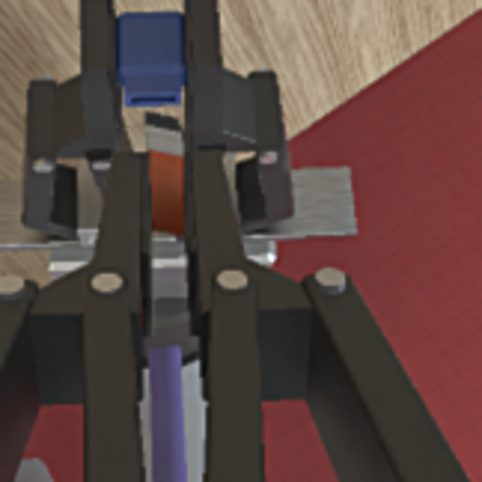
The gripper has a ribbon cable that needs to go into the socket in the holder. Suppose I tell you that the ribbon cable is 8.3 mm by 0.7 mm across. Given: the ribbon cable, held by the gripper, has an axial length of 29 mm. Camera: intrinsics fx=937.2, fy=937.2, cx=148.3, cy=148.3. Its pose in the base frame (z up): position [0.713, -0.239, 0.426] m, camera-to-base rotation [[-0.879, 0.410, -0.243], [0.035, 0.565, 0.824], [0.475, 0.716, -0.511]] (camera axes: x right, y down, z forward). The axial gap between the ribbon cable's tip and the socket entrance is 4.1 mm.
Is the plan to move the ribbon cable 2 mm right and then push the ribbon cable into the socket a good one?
Not yet. That move goes the wrong way. Roll the ribbon cable 26 deg counterclockwise, as seen from its rear end. Move the ribbon cable 2 mm left. Then guide it straight in.
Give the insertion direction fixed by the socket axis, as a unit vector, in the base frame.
[-0.45, 0.00, -0.89]
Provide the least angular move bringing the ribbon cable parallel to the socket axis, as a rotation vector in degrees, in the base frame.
[0, 2, 0]
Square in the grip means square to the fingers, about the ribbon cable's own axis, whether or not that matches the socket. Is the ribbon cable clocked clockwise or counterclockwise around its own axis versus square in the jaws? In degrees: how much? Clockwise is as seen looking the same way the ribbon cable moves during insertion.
Hard to tell from this view: somewhere between 31 deg clockwise and 1 deg clockwise. A closer look or another angle would help.
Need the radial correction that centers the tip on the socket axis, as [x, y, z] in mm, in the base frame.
[1.7, -0.1, -0.9]
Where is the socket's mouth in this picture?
(152, 100)
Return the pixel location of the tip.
(161, 115)
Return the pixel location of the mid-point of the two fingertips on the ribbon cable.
(167, 191)
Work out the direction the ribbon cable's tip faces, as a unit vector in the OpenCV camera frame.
[-0.06, -0.82, 0.56]
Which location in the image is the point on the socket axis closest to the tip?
(153, 115)
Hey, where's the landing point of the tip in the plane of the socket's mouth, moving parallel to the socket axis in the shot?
(161, 99)
